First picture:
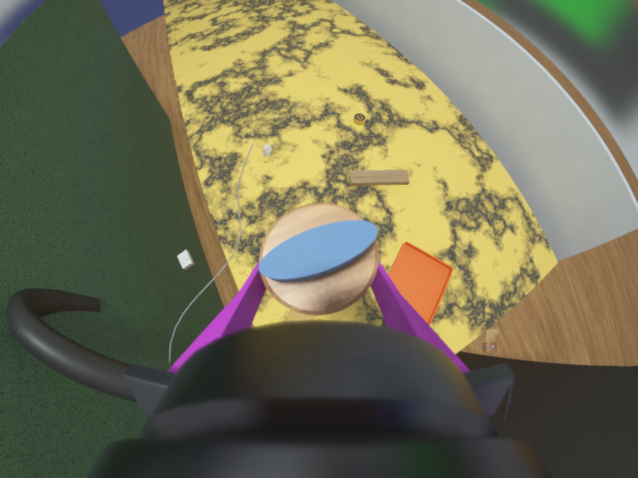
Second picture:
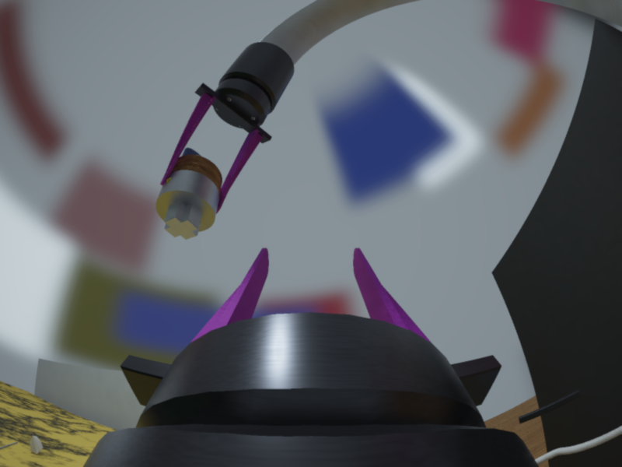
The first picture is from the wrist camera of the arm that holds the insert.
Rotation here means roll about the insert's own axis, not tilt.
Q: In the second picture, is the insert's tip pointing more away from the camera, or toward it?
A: toward
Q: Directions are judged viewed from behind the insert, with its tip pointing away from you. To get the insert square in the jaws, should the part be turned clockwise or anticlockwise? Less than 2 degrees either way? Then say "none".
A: clockwise
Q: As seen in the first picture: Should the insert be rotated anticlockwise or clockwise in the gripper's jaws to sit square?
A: clockwise
